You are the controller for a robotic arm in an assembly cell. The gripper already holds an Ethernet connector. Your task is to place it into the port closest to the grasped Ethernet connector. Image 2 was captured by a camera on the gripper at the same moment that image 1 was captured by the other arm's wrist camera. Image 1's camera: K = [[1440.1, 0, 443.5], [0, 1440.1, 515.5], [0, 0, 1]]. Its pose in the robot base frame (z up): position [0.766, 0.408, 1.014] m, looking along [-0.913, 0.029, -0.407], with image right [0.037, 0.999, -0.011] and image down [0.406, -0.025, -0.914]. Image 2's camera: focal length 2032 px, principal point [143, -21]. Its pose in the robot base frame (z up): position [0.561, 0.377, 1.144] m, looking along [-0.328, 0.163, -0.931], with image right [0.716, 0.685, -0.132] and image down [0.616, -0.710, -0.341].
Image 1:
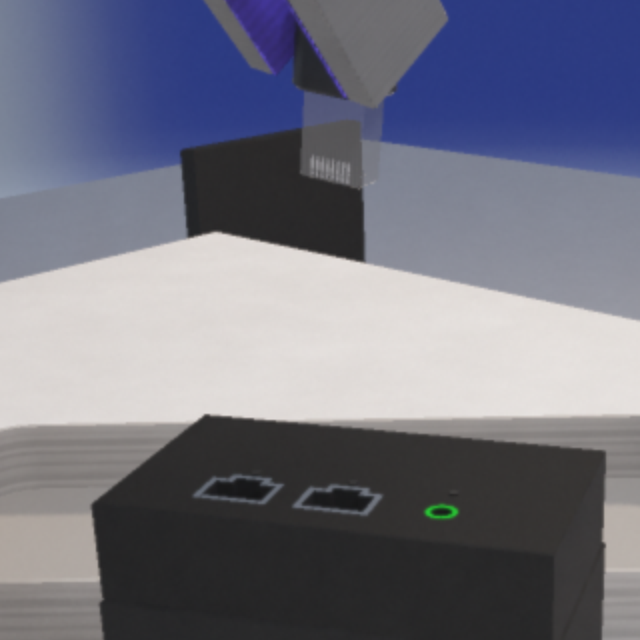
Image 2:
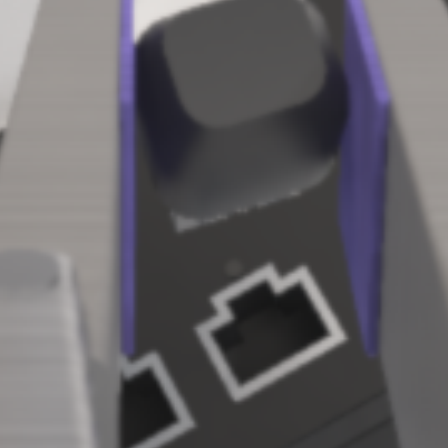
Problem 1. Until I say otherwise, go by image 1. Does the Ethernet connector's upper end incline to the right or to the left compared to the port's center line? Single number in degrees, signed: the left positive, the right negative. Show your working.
Bottom at [339, 178]
10 mm back along its center line: [342, 119]
If it were straight, that would be at [336, 118]
The difference has a component of 5.9 px to the right
At about 5.96 px/mm, that's 5.9 / 5.96 = 1.0 mm
Its upper end leans asin(1.0 / 10) = 6° that way, so its bottom points to the left
So: -6

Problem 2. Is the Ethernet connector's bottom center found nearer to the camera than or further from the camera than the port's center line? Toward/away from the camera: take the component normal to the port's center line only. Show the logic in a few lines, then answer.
Bottom at [339, 178], port at [337, 501]
Gap along the axis ≈ 59.5 mm
Pushed straight in, it lands at [352, 497]
Its miss has a component of 3.4 px further from the camera
Scale that way ≈ 2.1 px/mm
Offset = 3.4 / 2.1 = 1.6 mm
So: Further

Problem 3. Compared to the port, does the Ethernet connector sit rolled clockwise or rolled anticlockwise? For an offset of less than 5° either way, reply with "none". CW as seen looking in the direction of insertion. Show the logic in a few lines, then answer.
Across its bottom, its midline runs from [310, 171] to [368, 185]
Matched to the port, that would run from [307, 172] to [371, 184]
So it's rolled about 10° clockwise
So: Clockwise
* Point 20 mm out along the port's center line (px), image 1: [333, 399]
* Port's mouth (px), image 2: [270, 333]
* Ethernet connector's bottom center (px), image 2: [226, 179]
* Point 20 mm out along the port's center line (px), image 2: [256, 299]
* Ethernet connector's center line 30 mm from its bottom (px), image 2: [241, 72]
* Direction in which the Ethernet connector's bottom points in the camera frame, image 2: [0.00, 0.36, 0.93]
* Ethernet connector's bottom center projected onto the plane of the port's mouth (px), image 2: [274, 307]

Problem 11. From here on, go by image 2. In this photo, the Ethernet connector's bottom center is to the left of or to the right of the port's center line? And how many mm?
Right, 0.6 mm

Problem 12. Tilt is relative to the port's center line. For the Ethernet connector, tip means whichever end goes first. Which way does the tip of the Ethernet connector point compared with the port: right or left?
Left

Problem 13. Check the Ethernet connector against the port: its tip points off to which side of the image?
Left
